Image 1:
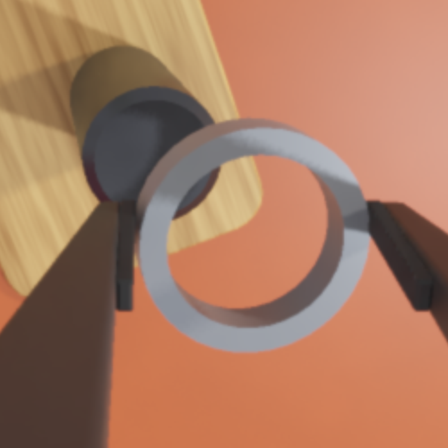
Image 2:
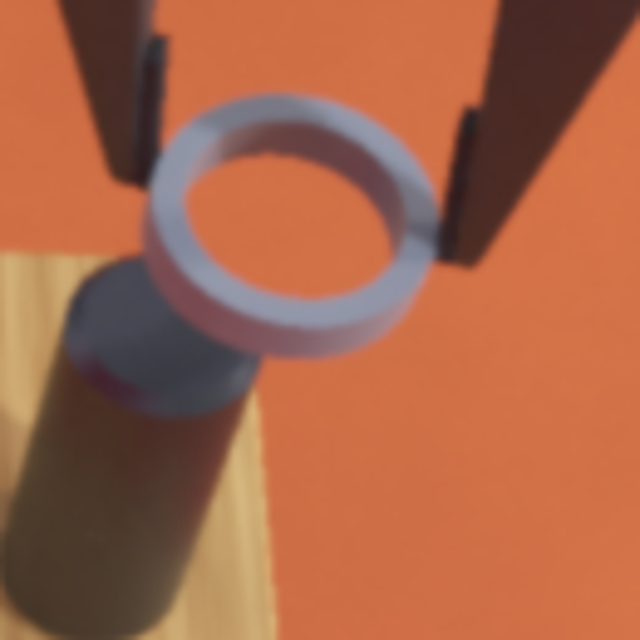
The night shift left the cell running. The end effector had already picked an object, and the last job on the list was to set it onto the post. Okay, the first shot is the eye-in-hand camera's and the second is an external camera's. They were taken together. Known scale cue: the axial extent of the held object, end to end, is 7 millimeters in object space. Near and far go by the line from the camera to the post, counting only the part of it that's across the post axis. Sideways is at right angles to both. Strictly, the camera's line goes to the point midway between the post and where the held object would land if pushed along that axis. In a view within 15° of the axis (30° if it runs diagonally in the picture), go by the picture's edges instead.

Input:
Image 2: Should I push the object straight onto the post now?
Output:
Not yet. Shift the object 9 mm left and 4 mm away from the camera. Then guide it straight on.
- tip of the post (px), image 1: (154,159)
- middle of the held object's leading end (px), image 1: (243,227)
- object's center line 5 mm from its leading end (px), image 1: (252,238)
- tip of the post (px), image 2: (167,324)
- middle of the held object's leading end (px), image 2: (280,244)
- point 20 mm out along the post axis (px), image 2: (197,230)
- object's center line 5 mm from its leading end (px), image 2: (290,219)
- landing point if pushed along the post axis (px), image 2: (235,373)
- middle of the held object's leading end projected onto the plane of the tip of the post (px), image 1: (209,178)
